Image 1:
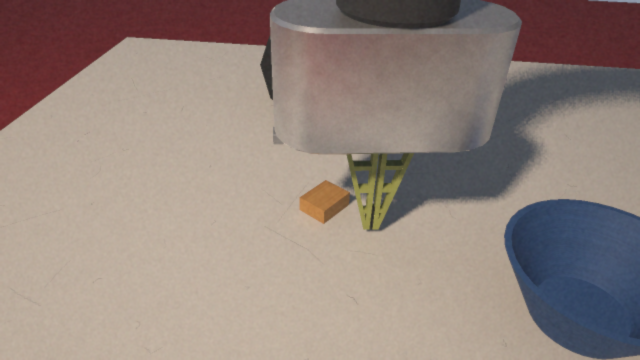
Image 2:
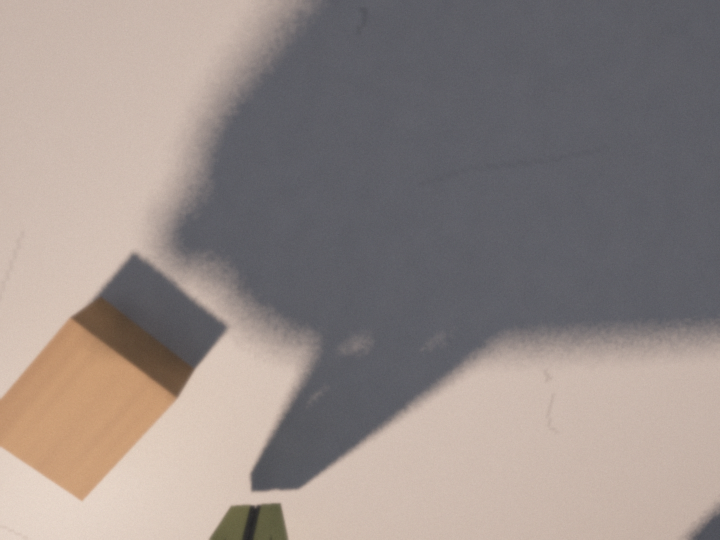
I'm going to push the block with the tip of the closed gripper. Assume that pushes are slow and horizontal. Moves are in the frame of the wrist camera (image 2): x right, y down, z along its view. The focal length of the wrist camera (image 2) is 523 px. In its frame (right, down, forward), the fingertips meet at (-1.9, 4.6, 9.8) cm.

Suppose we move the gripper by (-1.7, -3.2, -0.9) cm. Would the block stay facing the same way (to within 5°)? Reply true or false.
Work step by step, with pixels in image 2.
The push goes from (256, 513) to (145, 352).
In image 2, it goes mostly up.
The center of mass is at (91, 397).
The push's line passes right of the center of mass.
Pushing up, right of the center of mass, turns it counterclockwise.
Answer: false
